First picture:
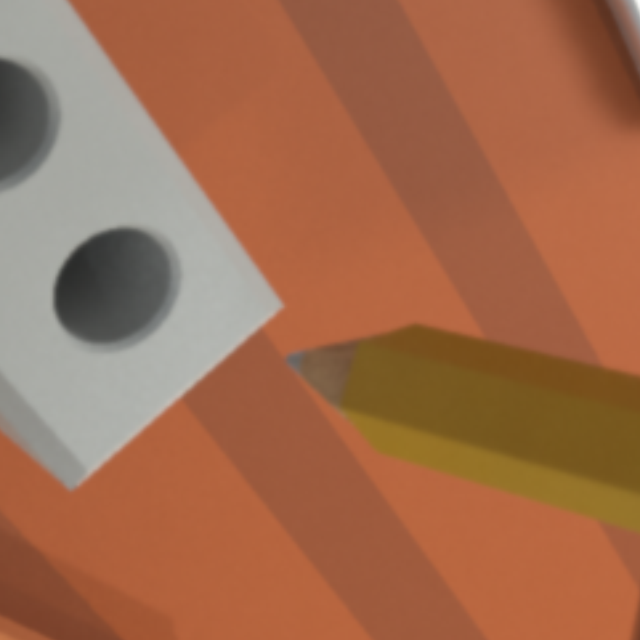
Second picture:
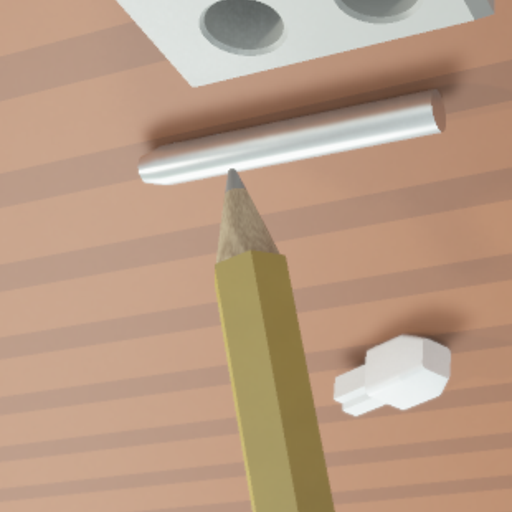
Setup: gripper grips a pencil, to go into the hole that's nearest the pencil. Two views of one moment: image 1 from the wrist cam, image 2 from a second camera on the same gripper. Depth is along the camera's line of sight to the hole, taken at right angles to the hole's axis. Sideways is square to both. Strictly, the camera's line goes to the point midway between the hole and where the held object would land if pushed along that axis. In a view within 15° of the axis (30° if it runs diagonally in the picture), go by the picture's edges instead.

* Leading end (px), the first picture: [291, 359]
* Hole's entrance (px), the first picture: [116, 288]
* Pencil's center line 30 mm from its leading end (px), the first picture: [526, 422]
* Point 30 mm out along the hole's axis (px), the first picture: [317, 436]
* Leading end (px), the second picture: [231, 170]
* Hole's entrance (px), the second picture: [243, 27]
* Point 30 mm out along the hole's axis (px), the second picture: [219, 224]
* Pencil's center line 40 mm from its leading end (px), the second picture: [285, 466]
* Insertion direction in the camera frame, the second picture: [0.06, -0.89, 0.46]
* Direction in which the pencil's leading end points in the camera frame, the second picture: [-0.19, -0.89, 0.41]
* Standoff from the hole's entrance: 19 mm
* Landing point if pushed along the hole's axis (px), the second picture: [246, 49]
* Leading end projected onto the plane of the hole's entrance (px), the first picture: [165, 270]
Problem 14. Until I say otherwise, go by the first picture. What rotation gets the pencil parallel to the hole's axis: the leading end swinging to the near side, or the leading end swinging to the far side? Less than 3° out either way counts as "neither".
Near side
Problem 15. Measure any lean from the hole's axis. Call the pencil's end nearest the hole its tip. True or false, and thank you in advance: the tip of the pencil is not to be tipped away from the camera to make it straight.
True
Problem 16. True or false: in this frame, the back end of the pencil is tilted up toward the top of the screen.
True
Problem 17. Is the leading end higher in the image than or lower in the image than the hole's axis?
Higher
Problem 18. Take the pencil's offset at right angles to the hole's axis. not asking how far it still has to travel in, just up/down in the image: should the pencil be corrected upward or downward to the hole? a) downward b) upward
a
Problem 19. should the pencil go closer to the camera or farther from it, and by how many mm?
closer to the camera, 3 mm
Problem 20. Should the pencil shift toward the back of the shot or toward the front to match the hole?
Toward the front
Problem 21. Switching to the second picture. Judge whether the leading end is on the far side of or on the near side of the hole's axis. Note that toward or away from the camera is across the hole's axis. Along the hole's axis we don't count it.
Far side
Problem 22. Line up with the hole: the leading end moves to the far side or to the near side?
Near side
